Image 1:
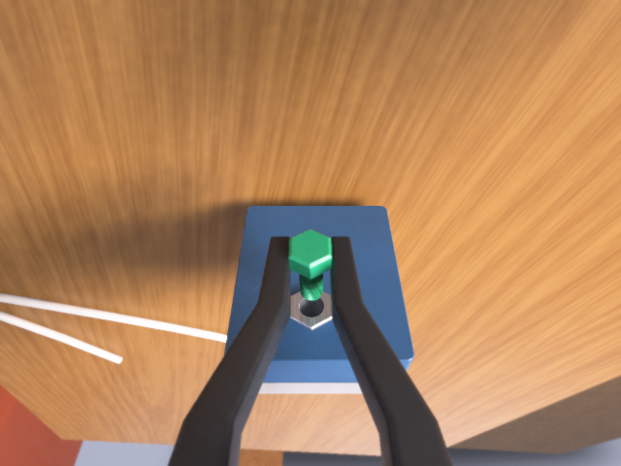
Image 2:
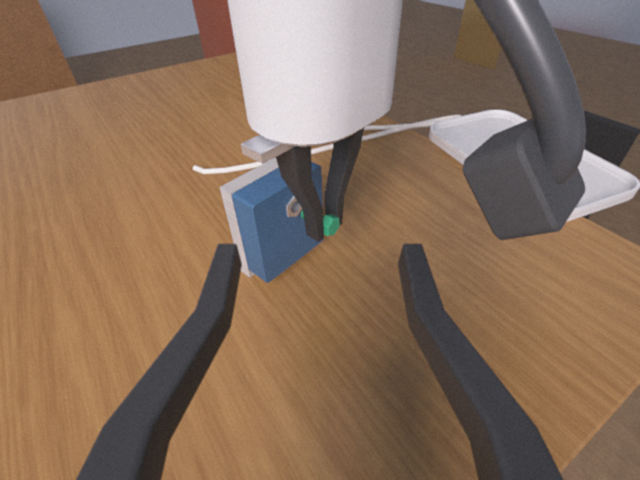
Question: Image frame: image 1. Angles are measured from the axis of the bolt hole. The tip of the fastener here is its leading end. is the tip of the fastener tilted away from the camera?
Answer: yes

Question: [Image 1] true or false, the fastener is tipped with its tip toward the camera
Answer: false

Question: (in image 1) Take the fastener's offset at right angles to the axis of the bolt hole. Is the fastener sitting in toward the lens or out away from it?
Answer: out

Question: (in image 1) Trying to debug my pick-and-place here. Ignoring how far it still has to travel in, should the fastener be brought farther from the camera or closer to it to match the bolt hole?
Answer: Closer

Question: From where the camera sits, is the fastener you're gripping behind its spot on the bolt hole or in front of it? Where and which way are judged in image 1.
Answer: Behind
